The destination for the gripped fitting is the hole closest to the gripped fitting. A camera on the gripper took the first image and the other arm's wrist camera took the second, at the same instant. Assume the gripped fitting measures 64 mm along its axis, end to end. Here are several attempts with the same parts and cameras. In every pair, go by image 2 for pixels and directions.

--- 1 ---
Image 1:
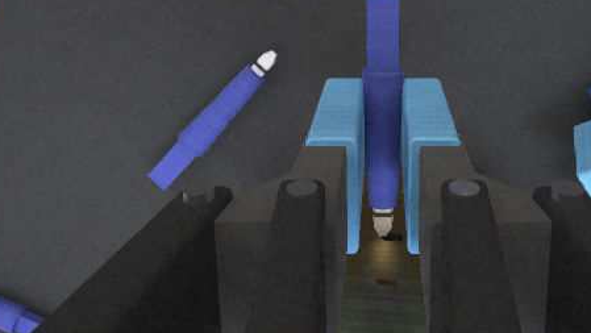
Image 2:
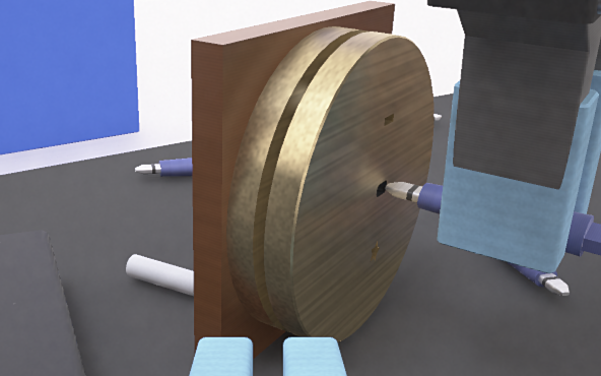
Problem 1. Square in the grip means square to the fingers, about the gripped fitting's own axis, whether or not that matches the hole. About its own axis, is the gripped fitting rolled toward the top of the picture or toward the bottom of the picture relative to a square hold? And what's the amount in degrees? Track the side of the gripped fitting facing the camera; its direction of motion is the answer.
0 degrees
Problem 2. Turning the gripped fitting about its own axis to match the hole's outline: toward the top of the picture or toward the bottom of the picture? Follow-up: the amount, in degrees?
6 degrees up
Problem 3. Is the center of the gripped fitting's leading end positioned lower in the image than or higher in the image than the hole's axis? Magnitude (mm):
1 mm higher
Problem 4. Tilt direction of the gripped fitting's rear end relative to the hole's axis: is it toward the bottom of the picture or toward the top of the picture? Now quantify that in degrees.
0 degrees
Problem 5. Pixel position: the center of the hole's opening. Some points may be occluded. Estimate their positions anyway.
(381, 188)
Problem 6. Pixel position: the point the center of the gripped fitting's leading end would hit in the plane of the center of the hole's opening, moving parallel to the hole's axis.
(386, 186)

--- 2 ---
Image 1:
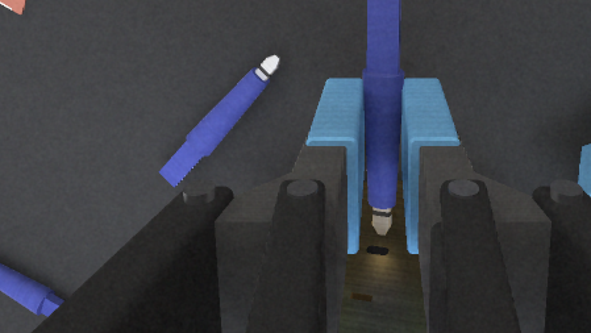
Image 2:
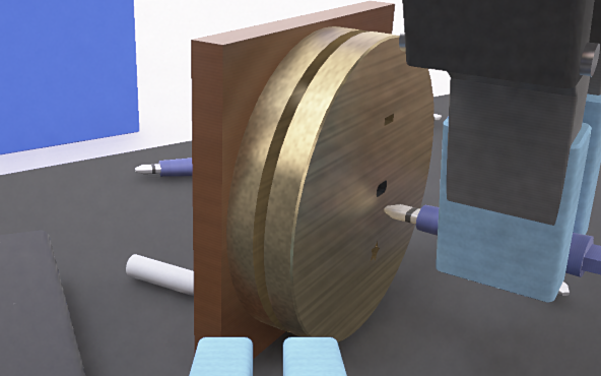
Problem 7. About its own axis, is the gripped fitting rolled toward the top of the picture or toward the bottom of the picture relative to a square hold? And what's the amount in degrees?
13 degrees up
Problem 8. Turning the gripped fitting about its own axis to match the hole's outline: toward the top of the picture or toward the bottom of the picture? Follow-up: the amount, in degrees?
1 degree down
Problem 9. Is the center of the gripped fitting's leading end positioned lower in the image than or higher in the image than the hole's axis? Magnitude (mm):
4 mm lower
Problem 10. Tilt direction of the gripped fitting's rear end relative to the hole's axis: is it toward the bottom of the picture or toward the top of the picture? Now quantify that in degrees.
1 degree up
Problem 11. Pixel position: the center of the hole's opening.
(381, 188)
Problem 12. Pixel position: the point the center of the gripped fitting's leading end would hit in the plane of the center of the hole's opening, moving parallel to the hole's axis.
(379, 207)

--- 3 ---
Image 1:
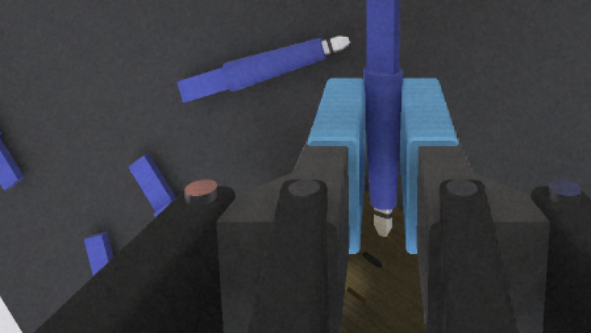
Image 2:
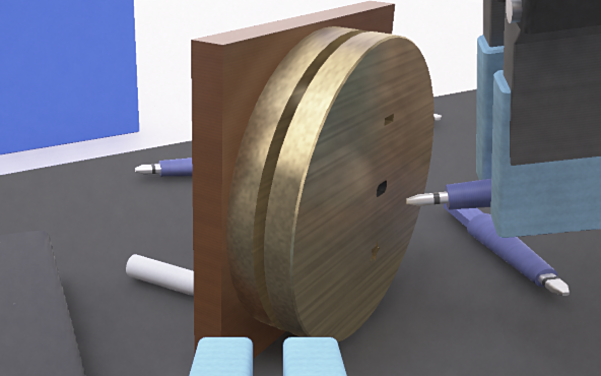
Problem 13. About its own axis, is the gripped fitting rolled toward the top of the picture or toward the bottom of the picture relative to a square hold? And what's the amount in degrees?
30 degrees up
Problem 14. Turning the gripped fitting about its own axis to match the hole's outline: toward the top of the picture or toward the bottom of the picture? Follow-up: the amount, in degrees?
16 degrees down
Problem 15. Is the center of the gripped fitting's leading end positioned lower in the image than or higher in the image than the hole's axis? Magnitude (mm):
1 mm lower
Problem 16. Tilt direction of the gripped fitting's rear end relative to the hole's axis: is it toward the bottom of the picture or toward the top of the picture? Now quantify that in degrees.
20 degrees up
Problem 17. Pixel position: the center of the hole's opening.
(381, 188)
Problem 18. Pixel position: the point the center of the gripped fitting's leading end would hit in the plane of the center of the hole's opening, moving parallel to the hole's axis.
(382, 195)

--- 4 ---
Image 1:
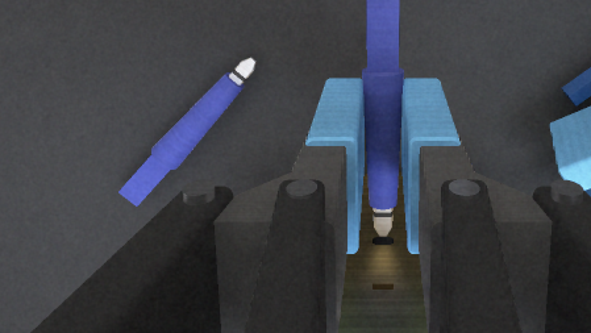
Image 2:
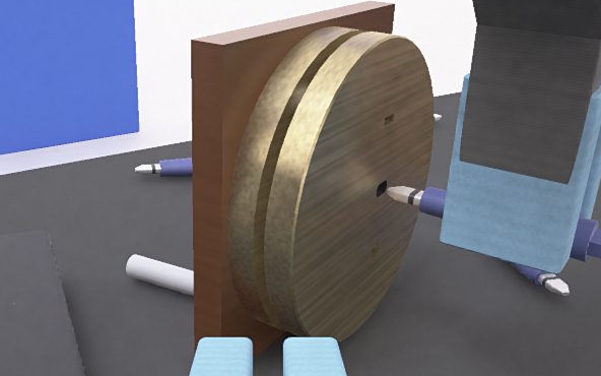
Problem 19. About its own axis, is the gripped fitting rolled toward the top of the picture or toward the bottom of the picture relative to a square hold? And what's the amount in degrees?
0 degrees
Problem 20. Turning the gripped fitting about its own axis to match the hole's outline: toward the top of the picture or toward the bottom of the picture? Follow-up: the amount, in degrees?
0 degrees
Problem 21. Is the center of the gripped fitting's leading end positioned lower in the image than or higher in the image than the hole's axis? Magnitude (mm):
0 mm
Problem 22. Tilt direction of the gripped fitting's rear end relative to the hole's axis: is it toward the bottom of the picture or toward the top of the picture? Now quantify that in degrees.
0 degrees
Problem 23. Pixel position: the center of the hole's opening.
(381, 188)
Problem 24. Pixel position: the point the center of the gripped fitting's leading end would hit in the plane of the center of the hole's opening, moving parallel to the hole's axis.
(381, 188)

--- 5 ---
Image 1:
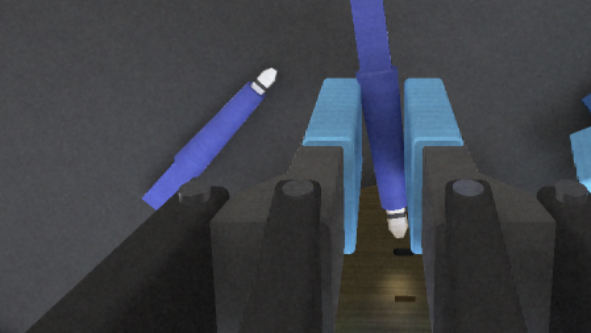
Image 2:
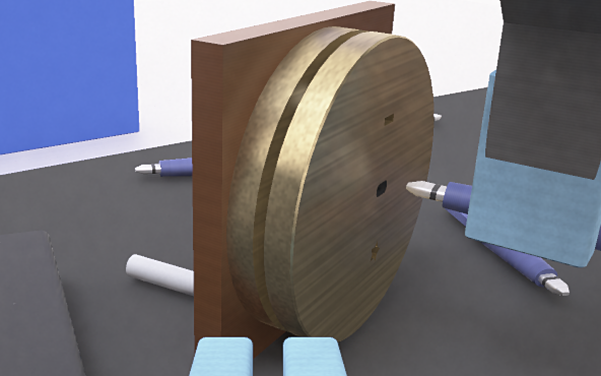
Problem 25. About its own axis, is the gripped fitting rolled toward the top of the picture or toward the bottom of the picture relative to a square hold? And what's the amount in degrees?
0 degrees
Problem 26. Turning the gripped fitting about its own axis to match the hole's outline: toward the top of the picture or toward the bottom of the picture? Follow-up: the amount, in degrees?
1 degree up
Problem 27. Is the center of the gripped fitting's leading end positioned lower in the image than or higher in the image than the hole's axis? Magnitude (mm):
2 mm higher
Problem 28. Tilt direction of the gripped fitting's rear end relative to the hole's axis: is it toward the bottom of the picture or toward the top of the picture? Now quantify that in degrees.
1 degree up
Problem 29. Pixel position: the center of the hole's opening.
(381, 188)
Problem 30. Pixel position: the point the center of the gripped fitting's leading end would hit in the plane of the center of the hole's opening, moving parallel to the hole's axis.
(384, 180)
